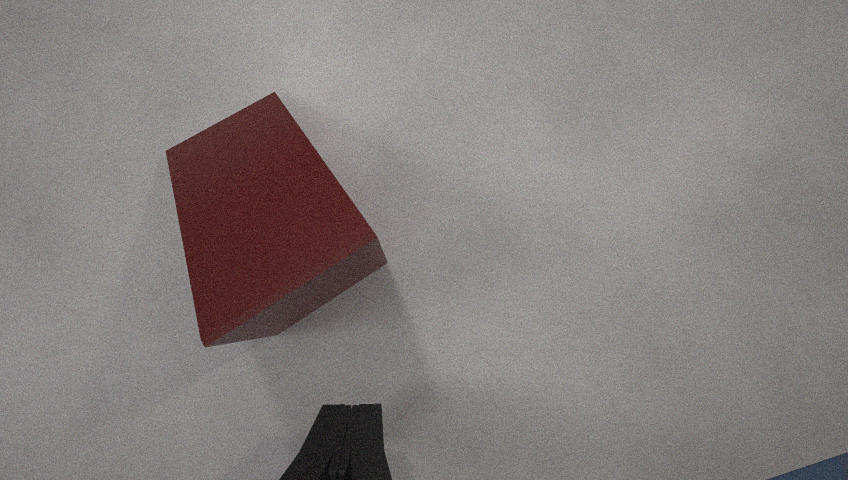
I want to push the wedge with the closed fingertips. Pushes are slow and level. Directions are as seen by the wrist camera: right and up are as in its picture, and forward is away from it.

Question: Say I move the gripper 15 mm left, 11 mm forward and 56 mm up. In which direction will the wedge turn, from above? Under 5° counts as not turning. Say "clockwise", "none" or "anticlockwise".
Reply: anticlockwise
